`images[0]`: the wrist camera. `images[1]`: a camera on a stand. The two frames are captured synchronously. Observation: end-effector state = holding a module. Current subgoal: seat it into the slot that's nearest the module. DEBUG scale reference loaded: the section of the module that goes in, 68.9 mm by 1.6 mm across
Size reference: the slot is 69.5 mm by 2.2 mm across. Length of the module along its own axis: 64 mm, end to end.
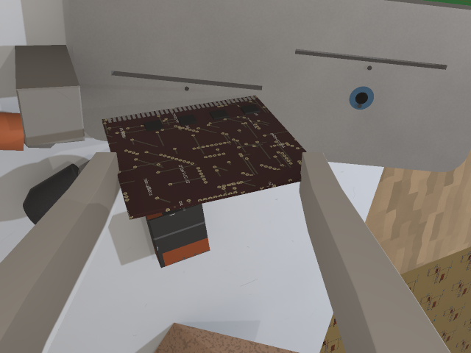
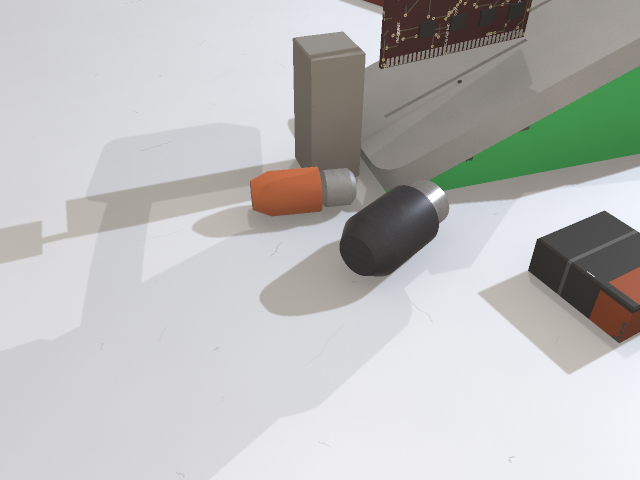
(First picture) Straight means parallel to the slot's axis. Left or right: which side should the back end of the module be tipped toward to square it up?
Left
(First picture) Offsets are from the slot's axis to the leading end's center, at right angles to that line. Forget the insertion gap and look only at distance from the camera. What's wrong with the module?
Too far from the camera.
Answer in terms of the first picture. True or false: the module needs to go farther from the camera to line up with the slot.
False
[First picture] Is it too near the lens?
No
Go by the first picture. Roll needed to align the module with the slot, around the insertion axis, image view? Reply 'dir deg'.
cw 6
